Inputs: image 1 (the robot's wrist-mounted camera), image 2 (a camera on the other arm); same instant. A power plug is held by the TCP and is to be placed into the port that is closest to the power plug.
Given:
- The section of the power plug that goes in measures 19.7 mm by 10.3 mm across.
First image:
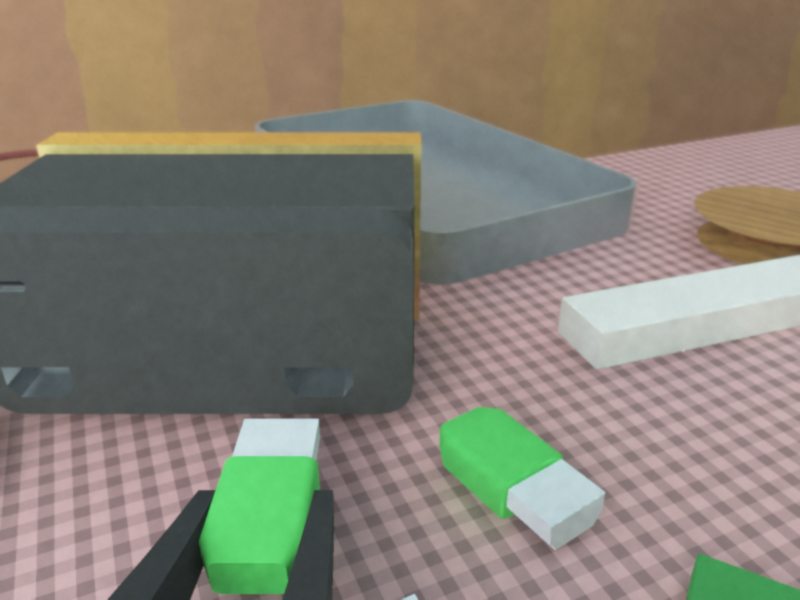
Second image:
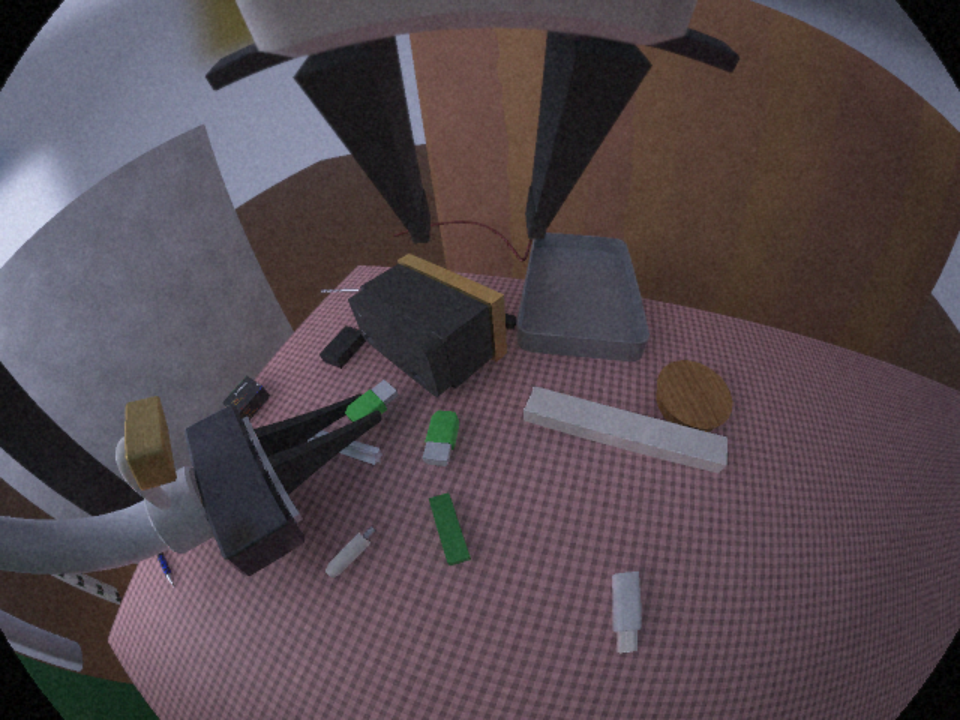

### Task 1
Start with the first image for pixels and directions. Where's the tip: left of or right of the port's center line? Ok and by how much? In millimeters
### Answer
Left, 6.9 mm

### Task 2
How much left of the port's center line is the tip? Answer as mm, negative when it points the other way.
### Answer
6.9

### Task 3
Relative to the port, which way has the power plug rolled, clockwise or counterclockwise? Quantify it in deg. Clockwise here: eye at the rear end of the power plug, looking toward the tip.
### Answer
0 deg

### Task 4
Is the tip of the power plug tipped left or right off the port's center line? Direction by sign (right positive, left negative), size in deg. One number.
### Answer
0

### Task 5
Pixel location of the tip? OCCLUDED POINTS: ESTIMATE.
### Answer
(283, 433)

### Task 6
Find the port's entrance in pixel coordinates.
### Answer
(319, 382)

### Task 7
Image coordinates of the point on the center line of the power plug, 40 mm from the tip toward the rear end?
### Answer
(254, 554)

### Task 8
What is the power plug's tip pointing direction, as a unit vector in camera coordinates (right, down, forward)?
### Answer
[0.00, -0.48, 0.88]

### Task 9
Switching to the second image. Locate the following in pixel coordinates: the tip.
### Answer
(392, 388)

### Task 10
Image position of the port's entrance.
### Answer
(417, 376)

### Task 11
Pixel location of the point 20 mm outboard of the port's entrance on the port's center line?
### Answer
(400, 390)

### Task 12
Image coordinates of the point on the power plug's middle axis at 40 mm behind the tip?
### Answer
(357, 416)

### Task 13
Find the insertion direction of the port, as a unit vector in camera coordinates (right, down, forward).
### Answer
[0.68, -0.57, 0.46]

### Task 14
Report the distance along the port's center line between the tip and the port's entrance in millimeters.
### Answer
24.1 mm

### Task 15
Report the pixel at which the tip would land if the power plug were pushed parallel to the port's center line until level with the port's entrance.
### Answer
(412, 372)

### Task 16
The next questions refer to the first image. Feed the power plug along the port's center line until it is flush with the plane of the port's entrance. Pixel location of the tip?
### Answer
(295, 380)
